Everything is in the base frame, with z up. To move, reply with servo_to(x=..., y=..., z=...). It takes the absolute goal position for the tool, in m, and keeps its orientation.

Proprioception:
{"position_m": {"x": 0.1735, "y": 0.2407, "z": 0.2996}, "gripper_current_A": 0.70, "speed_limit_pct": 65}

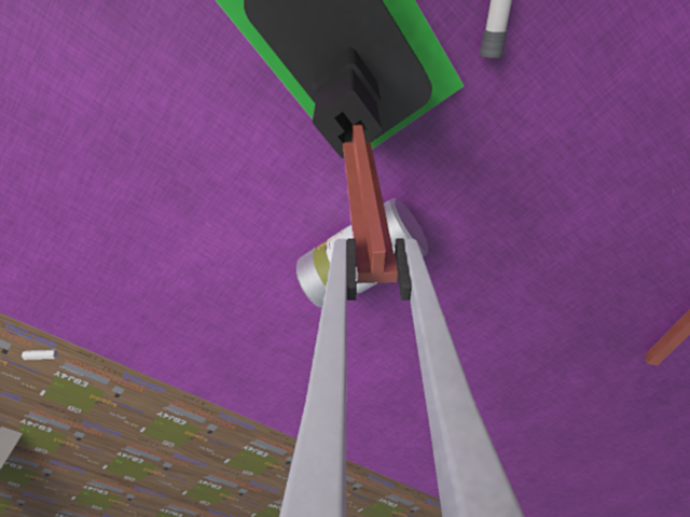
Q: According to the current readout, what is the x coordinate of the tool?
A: 0.1735
